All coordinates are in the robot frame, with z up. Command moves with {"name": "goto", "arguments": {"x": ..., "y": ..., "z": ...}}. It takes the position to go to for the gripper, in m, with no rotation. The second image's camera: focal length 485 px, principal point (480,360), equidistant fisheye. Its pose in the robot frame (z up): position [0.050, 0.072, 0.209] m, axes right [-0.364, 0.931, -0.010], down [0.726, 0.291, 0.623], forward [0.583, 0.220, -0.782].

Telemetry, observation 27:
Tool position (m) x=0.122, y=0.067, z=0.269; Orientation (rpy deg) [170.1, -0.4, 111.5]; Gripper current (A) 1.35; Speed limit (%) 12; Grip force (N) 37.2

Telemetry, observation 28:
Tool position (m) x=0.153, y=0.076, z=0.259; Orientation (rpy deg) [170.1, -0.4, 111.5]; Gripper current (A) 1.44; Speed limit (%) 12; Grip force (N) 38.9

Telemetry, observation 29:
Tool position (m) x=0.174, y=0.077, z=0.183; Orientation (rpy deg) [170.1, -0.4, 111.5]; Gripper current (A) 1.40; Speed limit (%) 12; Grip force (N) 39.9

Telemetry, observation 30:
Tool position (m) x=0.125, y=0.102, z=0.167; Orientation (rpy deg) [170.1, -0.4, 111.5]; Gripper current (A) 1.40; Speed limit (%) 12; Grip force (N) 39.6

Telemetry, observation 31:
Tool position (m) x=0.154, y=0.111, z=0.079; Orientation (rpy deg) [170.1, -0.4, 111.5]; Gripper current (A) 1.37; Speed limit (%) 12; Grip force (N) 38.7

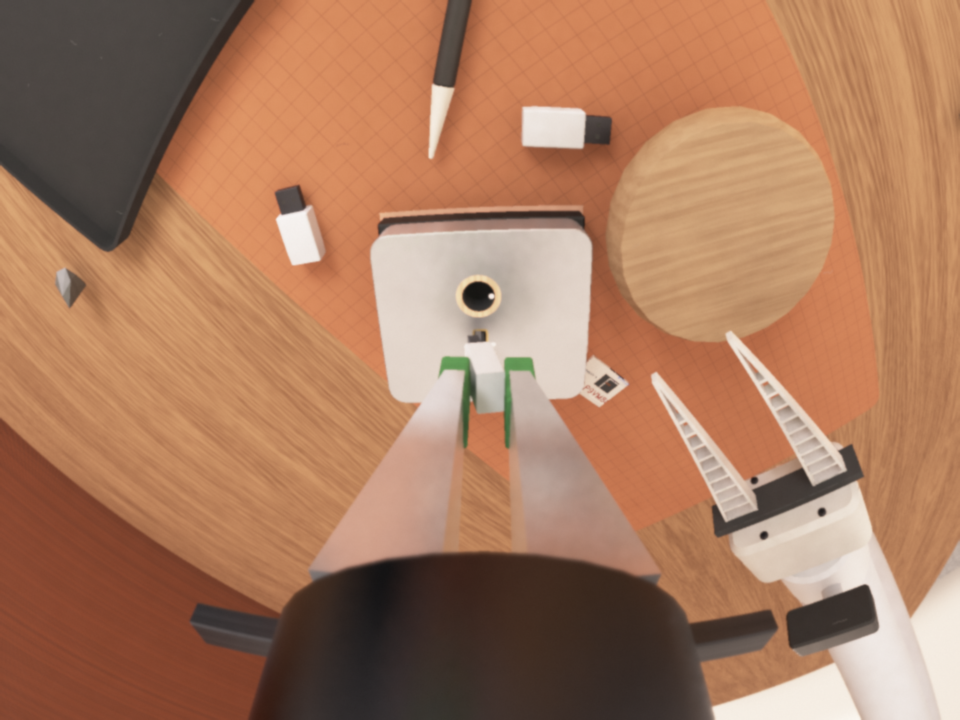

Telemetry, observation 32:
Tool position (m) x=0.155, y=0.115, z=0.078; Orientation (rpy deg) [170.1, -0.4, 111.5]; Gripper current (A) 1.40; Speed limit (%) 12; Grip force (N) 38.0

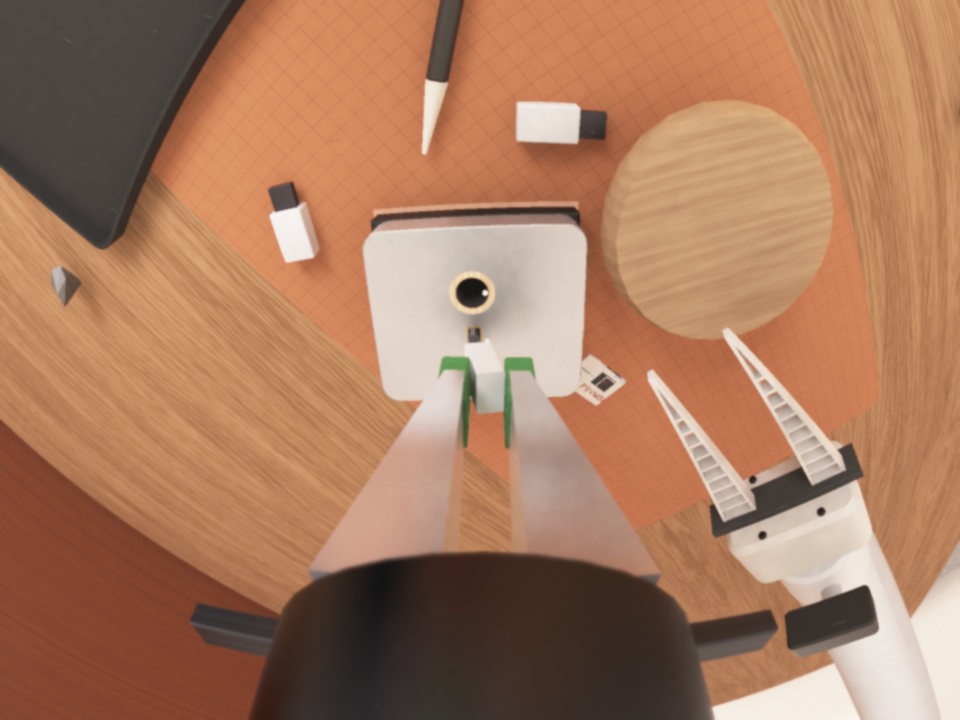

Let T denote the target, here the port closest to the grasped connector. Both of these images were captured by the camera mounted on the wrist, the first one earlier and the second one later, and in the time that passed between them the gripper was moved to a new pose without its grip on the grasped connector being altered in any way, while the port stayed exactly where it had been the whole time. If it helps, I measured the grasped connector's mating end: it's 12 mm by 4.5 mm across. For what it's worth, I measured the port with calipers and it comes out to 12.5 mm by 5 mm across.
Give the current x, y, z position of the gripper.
x=0.155, y=0.115, z=0.078
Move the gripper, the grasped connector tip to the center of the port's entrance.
{"name": "goto", "arguments": {"x": 0.156, "y": 0.116, "z": 0.071}}
